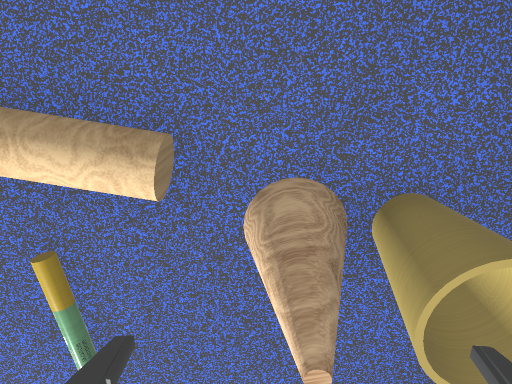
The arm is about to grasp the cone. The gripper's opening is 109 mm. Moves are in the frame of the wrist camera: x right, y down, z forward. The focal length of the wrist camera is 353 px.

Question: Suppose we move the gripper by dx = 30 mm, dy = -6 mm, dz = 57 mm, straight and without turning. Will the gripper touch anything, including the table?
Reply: No.

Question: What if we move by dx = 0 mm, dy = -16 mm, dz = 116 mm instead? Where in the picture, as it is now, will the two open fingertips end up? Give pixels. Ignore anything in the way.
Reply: (195, 241) and (361, 244)

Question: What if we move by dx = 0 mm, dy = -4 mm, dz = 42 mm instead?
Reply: (166, 293) and (412, 299)
